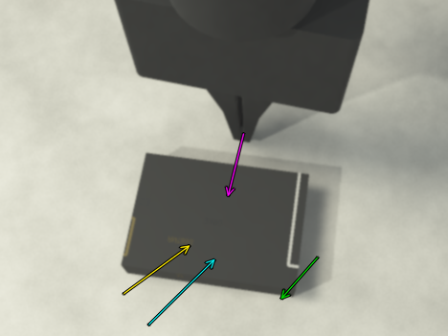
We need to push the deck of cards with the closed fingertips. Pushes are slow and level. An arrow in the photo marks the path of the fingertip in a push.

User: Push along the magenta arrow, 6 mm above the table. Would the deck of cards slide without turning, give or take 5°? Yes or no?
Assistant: Yes

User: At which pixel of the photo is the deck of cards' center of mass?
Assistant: [218, 223]

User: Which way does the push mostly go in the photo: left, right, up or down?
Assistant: down
